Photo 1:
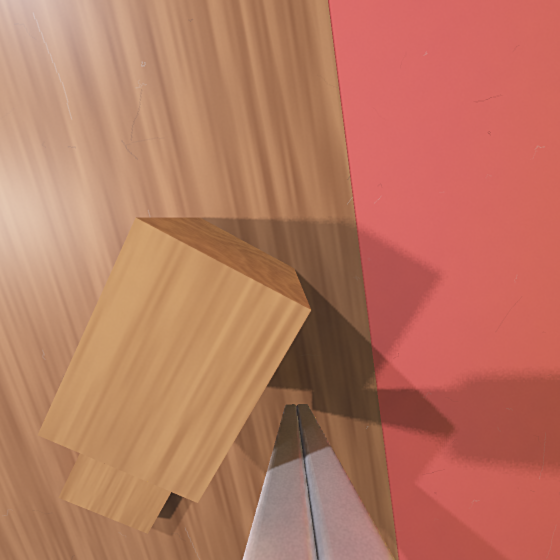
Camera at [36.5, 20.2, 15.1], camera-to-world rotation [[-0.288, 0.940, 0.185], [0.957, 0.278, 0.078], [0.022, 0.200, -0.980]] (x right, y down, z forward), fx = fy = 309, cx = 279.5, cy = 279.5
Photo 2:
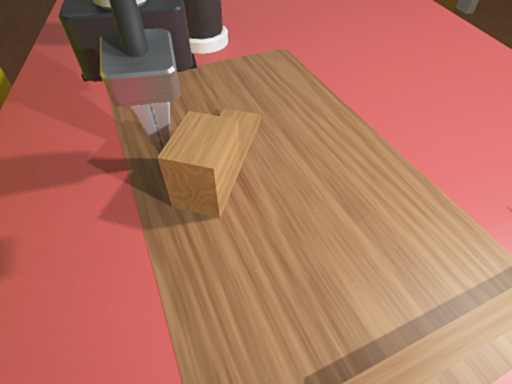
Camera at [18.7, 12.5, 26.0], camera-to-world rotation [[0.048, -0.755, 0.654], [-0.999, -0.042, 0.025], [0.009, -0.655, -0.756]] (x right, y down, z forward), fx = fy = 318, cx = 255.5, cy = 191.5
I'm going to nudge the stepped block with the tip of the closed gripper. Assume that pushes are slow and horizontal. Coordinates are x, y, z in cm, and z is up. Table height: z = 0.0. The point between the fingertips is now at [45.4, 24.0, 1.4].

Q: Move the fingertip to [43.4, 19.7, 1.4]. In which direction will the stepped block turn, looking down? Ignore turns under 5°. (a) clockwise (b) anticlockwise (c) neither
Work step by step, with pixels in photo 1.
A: The push goes from [296, 413] to [223, 355].
In photo 1, it goes mostly left.
The center of mass is at [187, 352]. Projected to the push's height, it's at [197, 337].
The push's line passes through the center of mass.
Pushing left, through the center of mass, slides it with almost no turn.
Answer: c

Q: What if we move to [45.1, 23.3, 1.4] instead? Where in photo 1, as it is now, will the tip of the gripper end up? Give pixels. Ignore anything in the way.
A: [285, 404]
